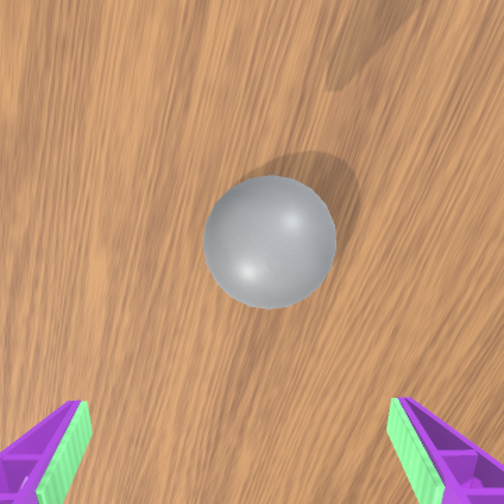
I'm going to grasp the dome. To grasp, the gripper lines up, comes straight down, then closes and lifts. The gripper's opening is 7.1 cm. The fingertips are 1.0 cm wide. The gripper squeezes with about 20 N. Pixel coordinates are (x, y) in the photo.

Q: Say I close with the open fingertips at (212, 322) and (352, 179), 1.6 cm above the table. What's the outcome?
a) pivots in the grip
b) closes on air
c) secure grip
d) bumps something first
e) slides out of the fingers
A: e
